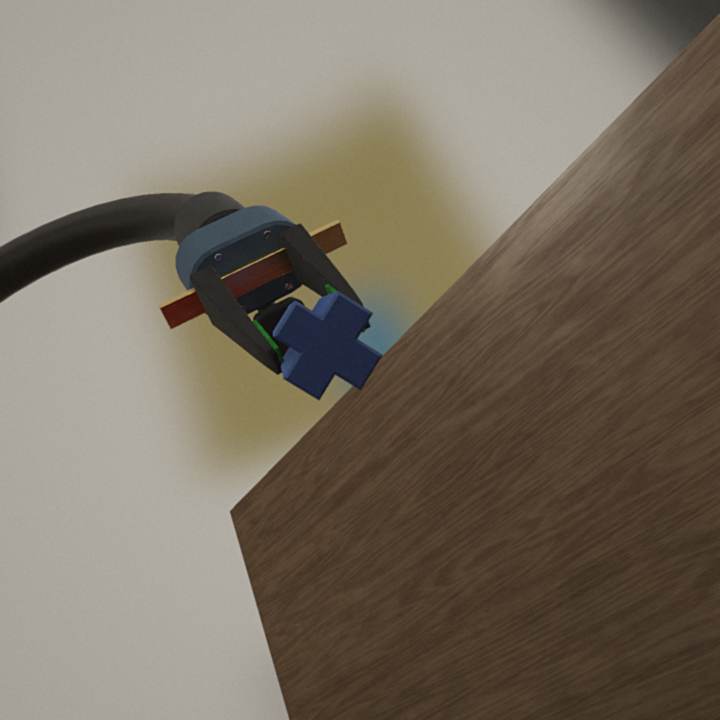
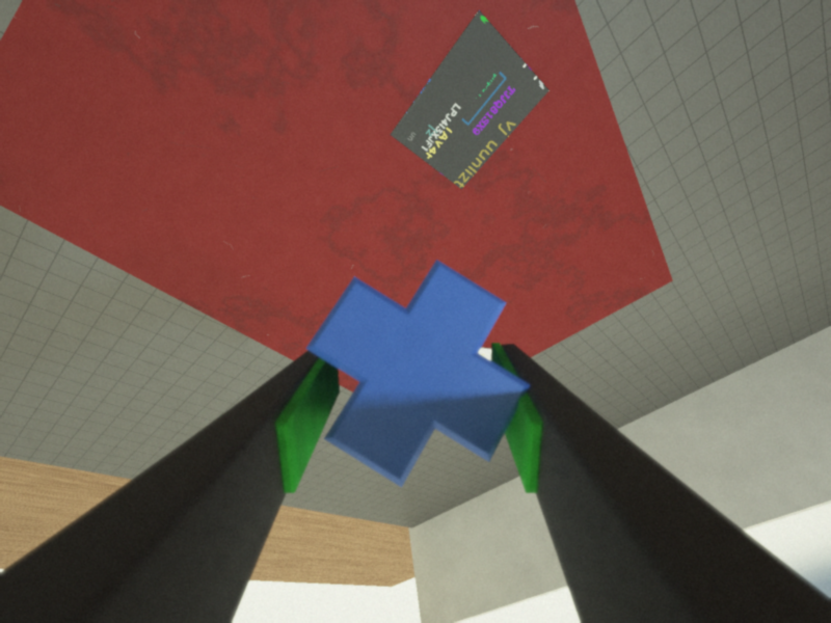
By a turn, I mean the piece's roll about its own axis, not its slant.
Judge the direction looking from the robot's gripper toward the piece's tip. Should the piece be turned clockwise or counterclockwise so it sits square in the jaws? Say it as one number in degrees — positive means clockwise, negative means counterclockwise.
-32
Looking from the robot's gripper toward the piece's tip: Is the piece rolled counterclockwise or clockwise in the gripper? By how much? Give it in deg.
clockwise, 32 degrees
